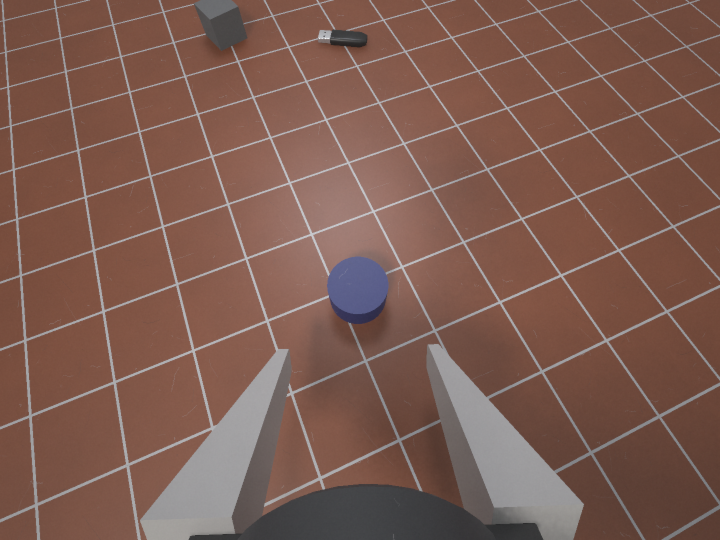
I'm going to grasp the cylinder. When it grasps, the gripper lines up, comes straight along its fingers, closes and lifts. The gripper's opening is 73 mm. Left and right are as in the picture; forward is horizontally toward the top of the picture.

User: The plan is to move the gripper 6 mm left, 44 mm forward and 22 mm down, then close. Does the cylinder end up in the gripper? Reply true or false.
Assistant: true

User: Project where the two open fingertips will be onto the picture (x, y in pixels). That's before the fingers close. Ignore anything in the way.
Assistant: (292, 295) and (406, 291)
